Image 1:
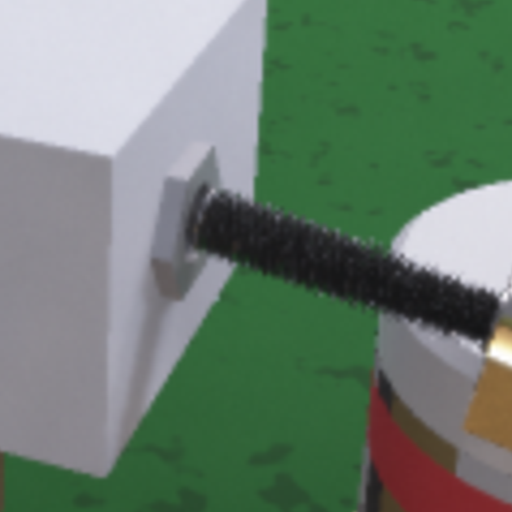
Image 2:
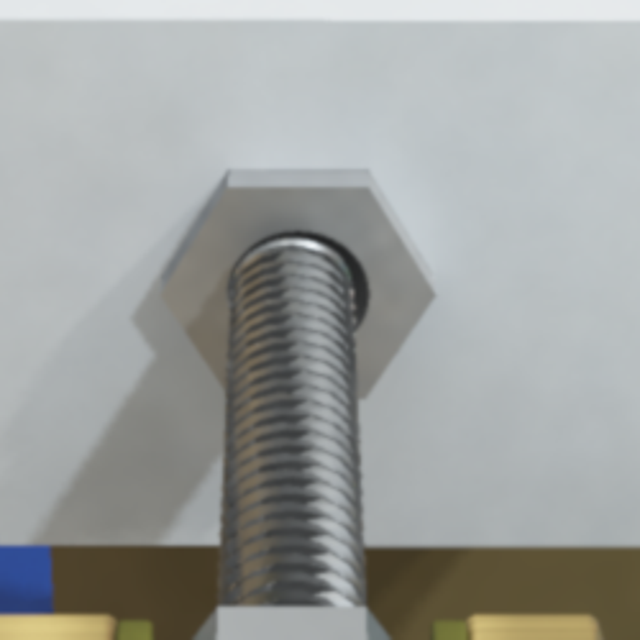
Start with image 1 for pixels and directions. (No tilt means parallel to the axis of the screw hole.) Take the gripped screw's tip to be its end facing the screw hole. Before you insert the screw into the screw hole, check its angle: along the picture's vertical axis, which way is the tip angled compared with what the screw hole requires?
Up
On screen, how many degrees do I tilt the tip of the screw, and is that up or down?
8°, down
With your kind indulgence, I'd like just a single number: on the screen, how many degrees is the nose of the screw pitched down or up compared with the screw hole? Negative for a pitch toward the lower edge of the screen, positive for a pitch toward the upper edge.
+8°
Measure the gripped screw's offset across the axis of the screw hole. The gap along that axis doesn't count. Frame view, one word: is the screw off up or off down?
up
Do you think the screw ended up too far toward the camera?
Yes
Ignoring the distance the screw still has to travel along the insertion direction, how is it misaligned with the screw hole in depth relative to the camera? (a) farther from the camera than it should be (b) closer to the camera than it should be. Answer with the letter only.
b
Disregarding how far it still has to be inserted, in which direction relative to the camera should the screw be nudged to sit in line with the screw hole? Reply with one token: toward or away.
away
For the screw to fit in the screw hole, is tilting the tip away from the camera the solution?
Yes
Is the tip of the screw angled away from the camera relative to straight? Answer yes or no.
no
